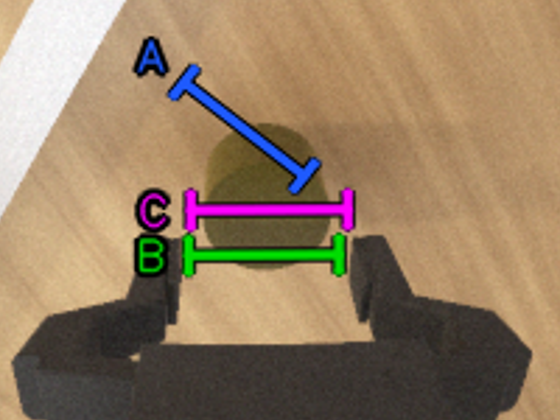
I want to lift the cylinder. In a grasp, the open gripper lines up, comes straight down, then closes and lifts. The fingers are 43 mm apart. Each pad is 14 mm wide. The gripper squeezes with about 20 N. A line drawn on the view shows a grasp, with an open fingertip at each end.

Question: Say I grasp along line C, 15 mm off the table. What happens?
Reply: It's held firmly, and lifts cleanly.
